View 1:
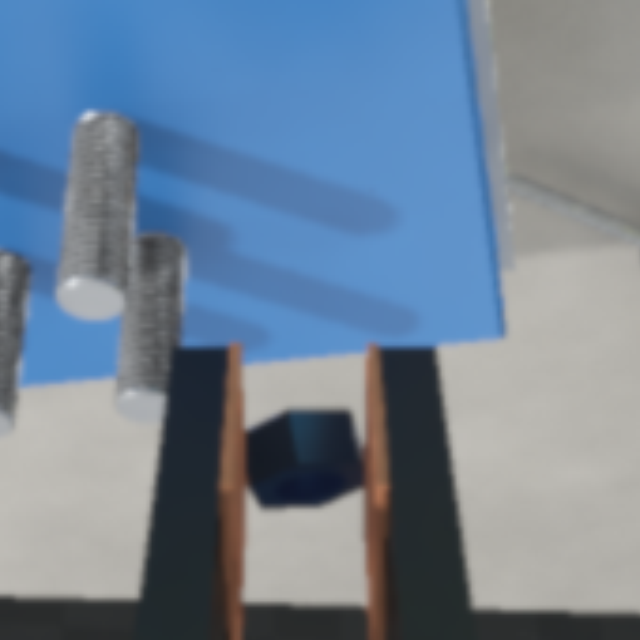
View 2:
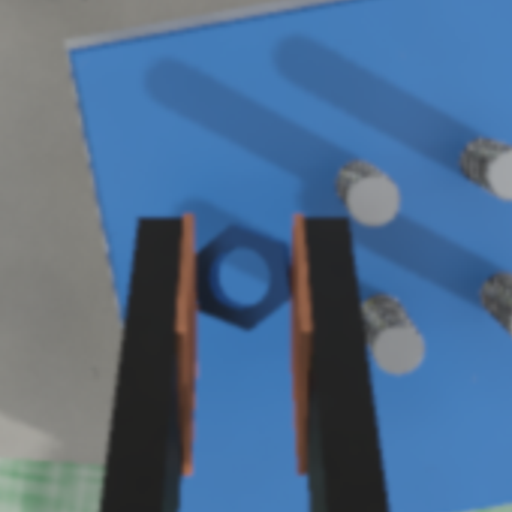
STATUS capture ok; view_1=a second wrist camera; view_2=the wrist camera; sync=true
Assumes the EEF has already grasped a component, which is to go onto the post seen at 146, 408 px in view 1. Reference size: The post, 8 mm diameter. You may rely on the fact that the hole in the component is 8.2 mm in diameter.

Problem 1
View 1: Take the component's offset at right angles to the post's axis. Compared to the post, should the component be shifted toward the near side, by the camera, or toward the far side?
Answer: Toward the far side, 11 mm.
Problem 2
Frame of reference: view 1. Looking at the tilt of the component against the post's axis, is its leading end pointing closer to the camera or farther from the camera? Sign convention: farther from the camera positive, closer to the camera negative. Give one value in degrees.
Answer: -7
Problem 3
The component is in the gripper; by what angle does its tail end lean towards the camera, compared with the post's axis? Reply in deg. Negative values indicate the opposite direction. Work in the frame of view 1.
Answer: -7
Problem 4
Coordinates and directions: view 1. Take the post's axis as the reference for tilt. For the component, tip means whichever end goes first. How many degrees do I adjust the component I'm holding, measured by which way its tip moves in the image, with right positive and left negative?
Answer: 10°
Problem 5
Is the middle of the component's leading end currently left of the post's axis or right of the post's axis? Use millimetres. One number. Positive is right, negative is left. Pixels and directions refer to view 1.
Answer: 18
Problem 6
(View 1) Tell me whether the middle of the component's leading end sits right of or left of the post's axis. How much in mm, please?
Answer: 18 mm right
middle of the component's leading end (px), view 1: [299, 431]
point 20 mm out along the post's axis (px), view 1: [137, 557]
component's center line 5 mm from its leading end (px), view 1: [307, 472]
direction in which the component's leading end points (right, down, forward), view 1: [-0.17, -0.89, 0.42]
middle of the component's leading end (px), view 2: [247, 275]
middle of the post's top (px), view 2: [373, 200]
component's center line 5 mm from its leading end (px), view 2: [241, 277]
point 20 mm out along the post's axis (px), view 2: [389, 217]
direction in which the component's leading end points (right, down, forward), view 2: [0.16, -0.02, 0.99]
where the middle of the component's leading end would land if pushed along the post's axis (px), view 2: [247, 264]
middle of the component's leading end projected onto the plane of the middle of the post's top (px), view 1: [299, 365]
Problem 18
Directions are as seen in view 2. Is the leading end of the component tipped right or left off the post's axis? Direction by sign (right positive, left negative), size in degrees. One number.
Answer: 10
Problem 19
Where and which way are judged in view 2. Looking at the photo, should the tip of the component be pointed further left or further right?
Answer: It should be pointed further left.
